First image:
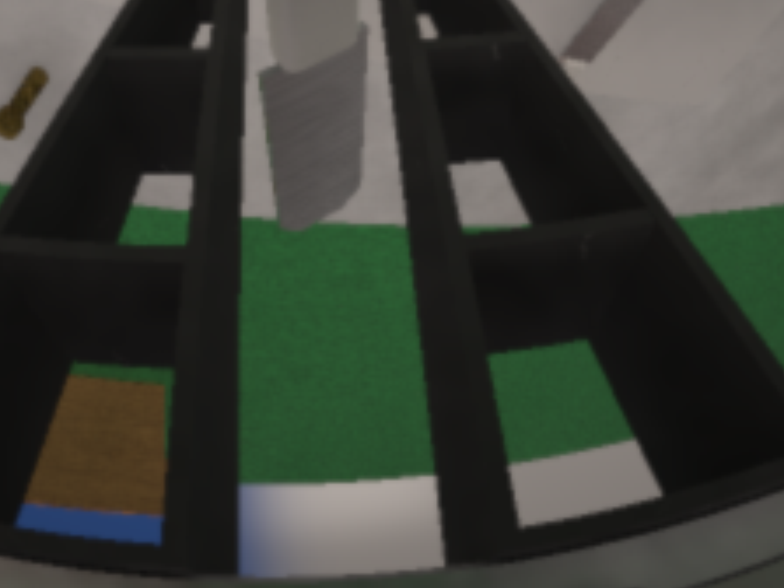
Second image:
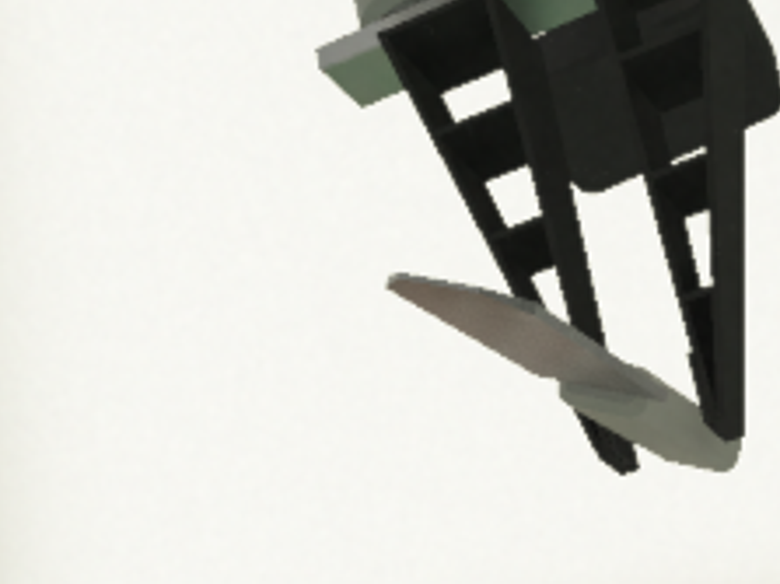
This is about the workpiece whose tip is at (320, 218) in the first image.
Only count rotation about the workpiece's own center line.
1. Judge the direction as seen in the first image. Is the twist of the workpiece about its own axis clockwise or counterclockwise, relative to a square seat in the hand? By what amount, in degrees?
Counterclockwise, 30°
